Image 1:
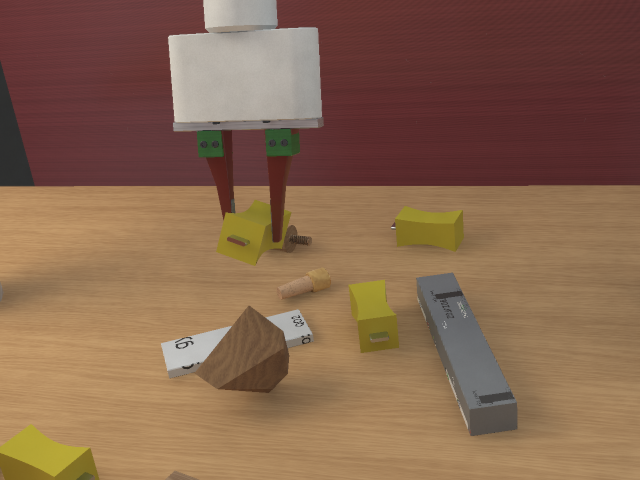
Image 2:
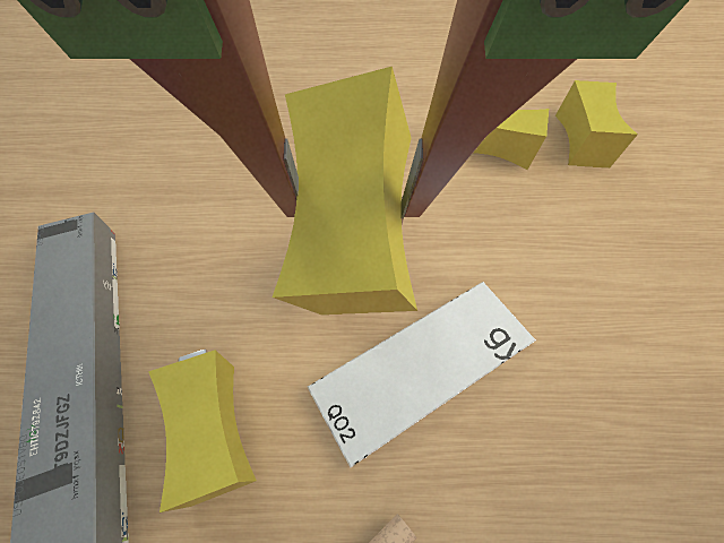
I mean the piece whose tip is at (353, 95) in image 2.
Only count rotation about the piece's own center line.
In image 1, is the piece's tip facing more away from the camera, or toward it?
Toward
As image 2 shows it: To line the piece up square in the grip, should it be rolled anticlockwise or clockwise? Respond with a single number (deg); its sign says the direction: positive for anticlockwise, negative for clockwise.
-18
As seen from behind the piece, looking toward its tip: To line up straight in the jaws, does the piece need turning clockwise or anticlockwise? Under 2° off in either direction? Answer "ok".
Clockwise
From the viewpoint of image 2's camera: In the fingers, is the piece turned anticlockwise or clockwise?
Anticlockwise
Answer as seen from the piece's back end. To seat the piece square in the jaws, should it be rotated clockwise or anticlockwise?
Clockwise
